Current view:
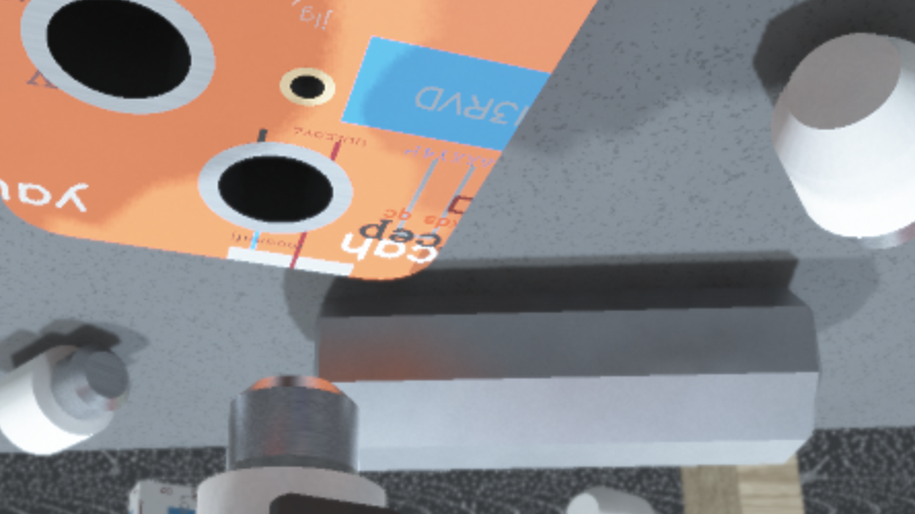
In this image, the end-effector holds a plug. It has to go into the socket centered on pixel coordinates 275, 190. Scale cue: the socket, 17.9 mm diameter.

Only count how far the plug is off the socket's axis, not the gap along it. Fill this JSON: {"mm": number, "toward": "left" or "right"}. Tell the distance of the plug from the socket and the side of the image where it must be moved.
{"mm": 3.8, "toward": "left"}
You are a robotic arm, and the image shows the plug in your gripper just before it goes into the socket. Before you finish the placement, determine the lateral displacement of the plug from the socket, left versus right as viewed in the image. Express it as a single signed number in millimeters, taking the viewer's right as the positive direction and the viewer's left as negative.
+3.8 mm
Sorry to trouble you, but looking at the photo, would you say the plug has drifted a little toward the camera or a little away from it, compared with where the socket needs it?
toward
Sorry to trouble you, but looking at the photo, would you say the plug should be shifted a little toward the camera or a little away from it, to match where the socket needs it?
away
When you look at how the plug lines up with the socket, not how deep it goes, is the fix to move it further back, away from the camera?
Yes
